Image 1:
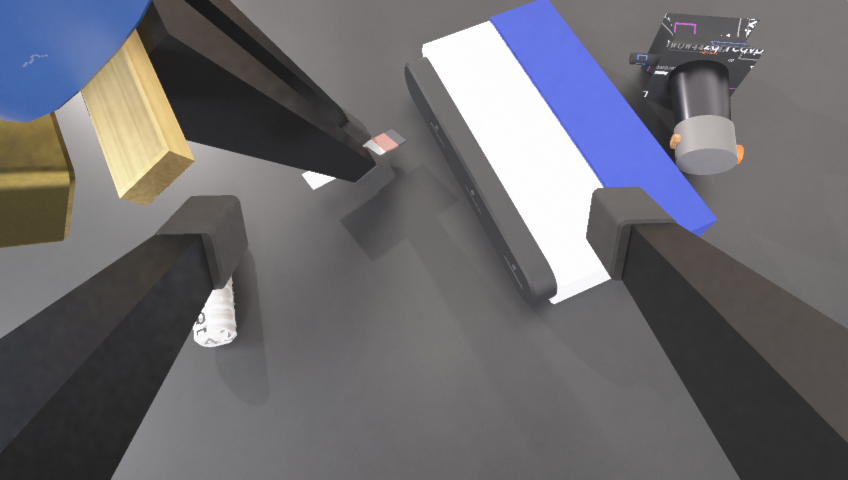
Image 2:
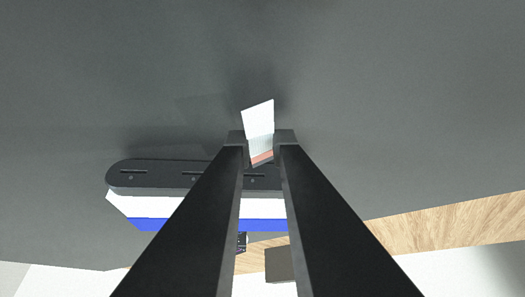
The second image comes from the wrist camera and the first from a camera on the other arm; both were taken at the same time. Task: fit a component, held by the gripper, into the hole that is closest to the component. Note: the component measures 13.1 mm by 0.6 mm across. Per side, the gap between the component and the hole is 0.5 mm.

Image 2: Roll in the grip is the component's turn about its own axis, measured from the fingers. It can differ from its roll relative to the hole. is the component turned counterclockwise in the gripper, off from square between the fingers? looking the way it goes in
yes

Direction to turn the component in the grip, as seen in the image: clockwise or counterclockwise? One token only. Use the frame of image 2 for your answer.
clockwise

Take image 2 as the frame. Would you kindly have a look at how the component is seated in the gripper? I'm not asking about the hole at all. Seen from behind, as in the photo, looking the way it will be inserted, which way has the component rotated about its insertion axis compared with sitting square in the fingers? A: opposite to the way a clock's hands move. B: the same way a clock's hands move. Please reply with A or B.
A

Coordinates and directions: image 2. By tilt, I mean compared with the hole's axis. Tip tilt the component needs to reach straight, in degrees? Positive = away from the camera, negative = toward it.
-4°

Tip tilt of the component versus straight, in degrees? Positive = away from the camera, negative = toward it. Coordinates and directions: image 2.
+4°

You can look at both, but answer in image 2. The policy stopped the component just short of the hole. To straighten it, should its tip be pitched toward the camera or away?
Its tip should be pitched toward the camera.

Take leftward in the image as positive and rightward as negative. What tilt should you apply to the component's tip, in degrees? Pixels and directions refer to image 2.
8°

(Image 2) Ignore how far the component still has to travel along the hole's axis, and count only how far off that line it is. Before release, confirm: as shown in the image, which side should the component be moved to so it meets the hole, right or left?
Left

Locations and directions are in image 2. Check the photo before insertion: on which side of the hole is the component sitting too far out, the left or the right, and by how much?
The right, 5.3 mm

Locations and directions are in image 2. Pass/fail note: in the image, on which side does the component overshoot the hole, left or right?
Right

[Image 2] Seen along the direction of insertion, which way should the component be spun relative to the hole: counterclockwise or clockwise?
It should be spun clockwise.

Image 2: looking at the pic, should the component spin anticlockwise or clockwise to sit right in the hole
clockwise

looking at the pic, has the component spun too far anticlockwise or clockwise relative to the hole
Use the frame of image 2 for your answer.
anticlockwise
